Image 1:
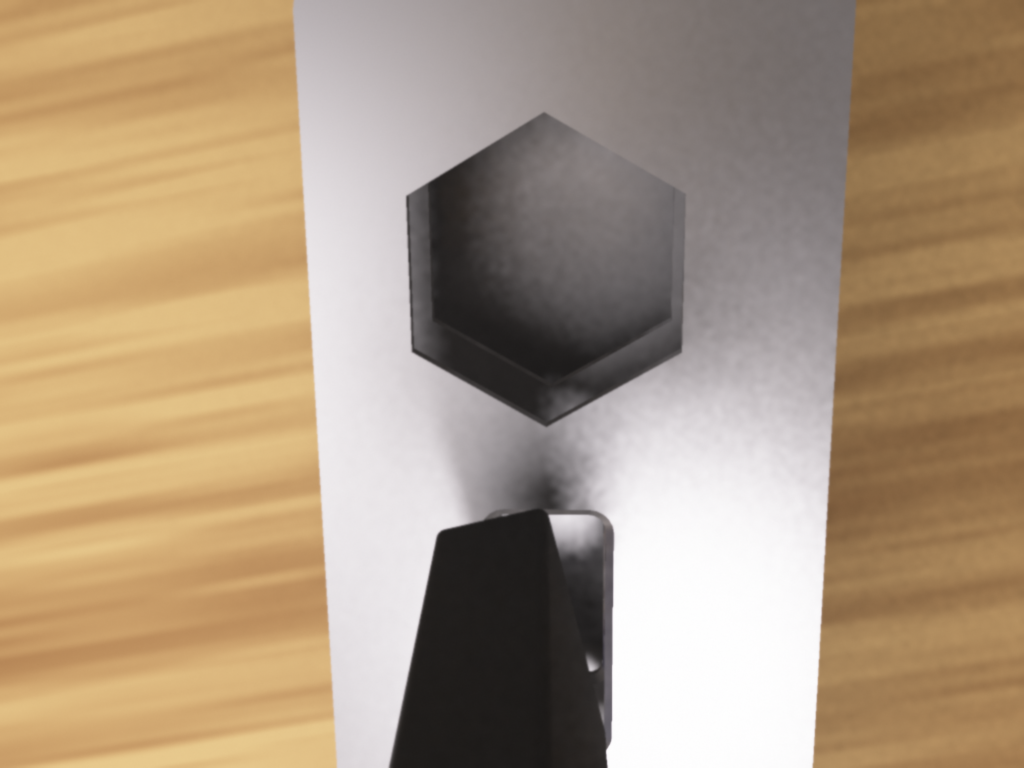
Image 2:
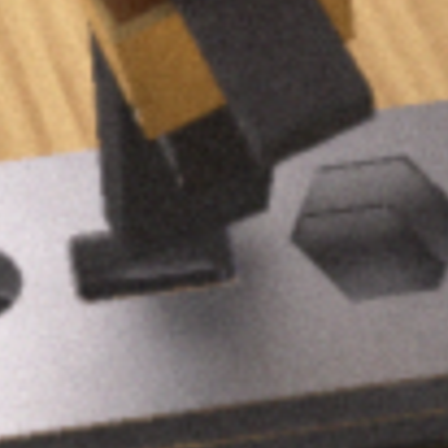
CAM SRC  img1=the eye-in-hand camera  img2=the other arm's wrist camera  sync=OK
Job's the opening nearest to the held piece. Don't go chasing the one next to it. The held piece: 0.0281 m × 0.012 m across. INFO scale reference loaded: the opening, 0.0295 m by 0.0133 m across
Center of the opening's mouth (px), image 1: [547, 636]
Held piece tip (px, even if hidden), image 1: [522, 635]
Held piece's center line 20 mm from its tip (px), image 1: [519, 746]
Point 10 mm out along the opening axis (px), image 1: [544, 679]
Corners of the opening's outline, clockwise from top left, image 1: [488, 517], [605, 518], [604, 750], [493, 747]
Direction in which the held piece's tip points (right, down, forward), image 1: [0.02, -0.29, 0.96]
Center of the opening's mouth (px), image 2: [153, 258]
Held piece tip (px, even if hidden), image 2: [185, 212]
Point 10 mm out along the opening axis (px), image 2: [154, 231]
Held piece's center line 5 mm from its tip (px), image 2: [186, 199]
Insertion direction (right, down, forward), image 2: [0.06, 0.41, 0.91]
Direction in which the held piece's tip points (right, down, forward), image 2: [0.09, 0.37, 0.92]
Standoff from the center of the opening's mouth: 11 mm
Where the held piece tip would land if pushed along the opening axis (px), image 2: [182, 244]
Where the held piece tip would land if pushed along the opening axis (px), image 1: [528, 589]
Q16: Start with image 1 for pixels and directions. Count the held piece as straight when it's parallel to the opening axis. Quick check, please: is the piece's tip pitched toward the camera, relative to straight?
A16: Yes
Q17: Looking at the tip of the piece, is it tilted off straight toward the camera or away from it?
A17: Toward
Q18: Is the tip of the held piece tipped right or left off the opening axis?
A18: Left
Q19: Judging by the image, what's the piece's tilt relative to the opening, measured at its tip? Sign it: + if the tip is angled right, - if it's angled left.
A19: -3°
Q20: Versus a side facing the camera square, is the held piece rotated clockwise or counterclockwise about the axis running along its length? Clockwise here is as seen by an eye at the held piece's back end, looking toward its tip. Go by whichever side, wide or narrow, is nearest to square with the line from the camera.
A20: Counterclockwise
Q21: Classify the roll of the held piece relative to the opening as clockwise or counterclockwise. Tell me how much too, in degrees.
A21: Counterclockwise, 13°
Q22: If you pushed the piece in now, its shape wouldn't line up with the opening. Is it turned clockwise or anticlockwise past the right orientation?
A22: It's turned anticlockwise past it.
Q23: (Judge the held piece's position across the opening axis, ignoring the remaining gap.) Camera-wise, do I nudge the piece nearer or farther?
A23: farther
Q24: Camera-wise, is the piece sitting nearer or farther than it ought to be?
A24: nearer
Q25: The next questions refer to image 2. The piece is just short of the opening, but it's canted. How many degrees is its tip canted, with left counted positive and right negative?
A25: -2°
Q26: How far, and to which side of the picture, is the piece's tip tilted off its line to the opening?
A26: 2° to the right
